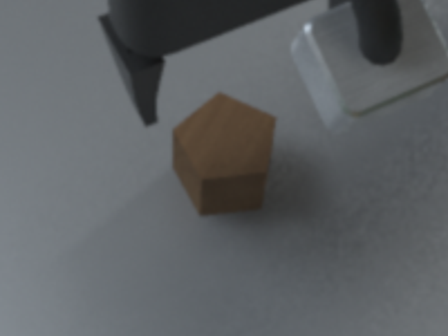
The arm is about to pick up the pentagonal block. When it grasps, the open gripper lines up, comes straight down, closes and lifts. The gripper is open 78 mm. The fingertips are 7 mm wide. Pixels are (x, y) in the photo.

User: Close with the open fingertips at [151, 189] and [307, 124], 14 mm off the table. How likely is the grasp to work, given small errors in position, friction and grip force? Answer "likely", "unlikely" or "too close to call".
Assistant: likely
